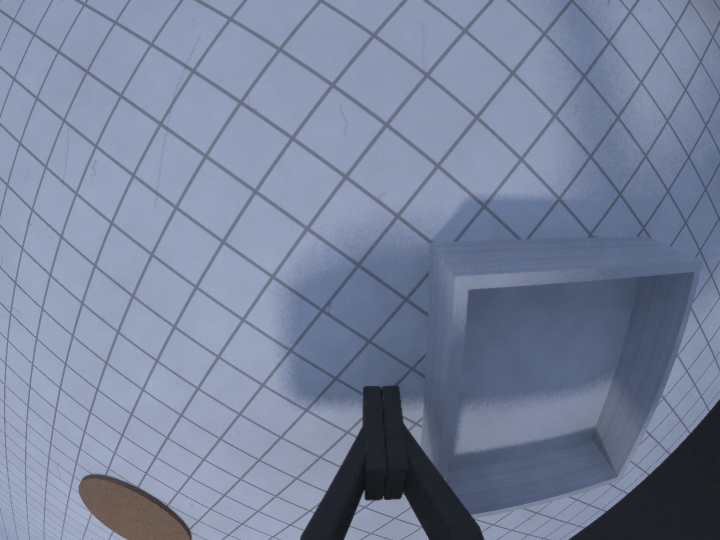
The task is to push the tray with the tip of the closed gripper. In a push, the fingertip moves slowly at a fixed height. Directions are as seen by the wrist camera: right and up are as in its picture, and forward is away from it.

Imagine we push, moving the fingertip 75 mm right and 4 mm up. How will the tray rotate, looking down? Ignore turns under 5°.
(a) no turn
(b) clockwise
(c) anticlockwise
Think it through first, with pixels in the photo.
The push goes from (379, 406) to (557, 385).
In the photo, it goes mostly right.
The center of mass is at (547, 381). Projected to the push's height, it's at (550, 385).
The push's line passes through the center of mass.
Pushing right, through the center of mass, slides it with almost no turn.
Answer: a

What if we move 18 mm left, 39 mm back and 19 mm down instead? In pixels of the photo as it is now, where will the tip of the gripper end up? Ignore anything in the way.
(325, 506)
